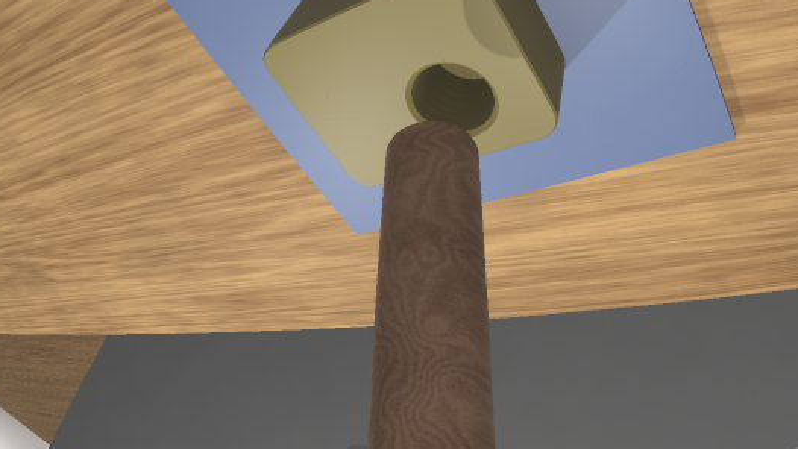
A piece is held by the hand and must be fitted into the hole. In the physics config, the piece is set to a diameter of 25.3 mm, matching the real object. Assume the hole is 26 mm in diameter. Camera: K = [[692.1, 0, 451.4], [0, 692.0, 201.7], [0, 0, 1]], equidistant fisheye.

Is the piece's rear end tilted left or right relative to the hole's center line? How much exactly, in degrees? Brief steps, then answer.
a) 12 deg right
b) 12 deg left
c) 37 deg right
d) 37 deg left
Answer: Tip at (432, 152)
50 mm back along its center line: (431, 304)
If it were straight, that would be at (385, 297)
The difference has a component of 46.4 px right
At about 4.45 px/mm, that's 46.4 / 4.45 = 10.4 mm
Its rear end leans asin(10.4 / 50) = 12° that way, so its tip points left
Final answer: a

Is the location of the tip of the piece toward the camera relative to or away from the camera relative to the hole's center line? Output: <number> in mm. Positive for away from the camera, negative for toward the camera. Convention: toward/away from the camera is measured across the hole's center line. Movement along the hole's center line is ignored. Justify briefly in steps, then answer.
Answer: Tip at (432, 152), hole at (451, 101)
Gap along the axis ≈ 27.2 mm
Pushed straight in, it lands at (451, 94)
Its miss has a component of 7.3 px toward the camera
Scale that way ≈ 2.58 px/mm
Offset = 7.3 / 2.58 = 2.8 mm
Final answer: -2.8
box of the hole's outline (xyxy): [410, 66, 493, 134]
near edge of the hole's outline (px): (462, 69)
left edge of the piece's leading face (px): (392, 145)
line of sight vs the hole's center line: 39 deg
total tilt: 12 deg
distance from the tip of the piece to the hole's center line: 2.9 mm
